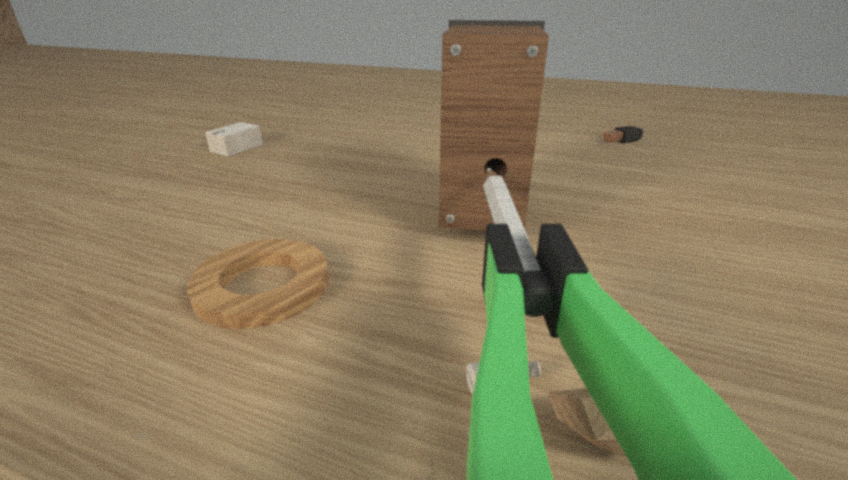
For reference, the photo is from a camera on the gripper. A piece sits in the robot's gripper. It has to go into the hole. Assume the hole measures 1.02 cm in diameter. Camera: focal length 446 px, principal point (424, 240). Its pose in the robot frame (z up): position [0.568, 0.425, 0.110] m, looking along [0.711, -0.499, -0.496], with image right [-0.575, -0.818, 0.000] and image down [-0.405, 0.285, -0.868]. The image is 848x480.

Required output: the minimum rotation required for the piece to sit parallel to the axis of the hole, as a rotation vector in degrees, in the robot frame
[0, 0, -9]

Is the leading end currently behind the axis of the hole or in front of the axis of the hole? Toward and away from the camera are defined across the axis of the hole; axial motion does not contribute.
In front

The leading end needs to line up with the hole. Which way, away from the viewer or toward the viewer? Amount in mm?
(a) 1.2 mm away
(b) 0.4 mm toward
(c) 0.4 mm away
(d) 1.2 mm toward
a

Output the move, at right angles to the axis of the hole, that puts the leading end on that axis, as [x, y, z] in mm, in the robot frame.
[-2.0, -2.1, -1.1]

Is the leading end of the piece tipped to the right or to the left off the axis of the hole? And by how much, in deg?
8.5° left

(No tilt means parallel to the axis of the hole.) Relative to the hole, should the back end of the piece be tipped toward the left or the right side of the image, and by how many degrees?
Toward the left side, 8.5 degrees

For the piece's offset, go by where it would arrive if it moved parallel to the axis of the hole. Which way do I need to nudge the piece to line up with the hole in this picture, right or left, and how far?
Right, 2.9 mm

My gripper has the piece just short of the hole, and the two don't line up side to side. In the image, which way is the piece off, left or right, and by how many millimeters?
Left, 2.9 mm

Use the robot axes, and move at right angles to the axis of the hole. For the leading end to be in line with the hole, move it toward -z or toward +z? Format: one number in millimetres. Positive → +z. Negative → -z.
-1.1

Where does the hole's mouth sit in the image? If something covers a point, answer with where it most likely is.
(495, 169)

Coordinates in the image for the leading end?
(488, 169)

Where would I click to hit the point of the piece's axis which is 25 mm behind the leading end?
(497, 192)

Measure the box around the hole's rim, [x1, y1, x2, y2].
[483, 157, 507, 179]

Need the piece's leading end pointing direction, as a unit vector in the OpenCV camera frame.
[0.00, -0.49, 0.87]

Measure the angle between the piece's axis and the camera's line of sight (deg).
21.8

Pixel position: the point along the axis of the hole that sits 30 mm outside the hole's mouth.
(494, 196)

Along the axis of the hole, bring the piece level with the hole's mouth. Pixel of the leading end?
(488, 166)

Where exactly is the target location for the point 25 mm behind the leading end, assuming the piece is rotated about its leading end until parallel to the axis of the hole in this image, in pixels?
(487, 192)
